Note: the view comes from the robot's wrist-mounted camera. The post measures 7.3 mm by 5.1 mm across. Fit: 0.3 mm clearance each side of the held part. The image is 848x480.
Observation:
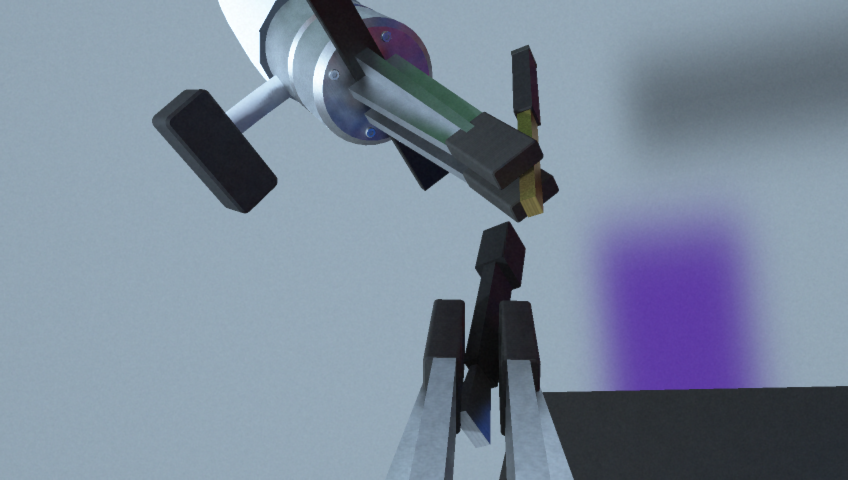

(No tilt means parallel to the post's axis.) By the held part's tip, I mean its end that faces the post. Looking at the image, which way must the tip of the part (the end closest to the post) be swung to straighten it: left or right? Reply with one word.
left
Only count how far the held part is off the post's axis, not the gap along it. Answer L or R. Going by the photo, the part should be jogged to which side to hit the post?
R
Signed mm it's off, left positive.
9 mm
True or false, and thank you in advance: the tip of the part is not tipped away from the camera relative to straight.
False
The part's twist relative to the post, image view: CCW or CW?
CCW
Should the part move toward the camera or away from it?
toward
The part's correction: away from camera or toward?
Toward the camera.
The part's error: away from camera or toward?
Away from the camera.
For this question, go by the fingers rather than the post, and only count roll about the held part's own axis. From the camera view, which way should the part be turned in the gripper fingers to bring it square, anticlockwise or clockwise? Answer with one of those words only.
clockwise
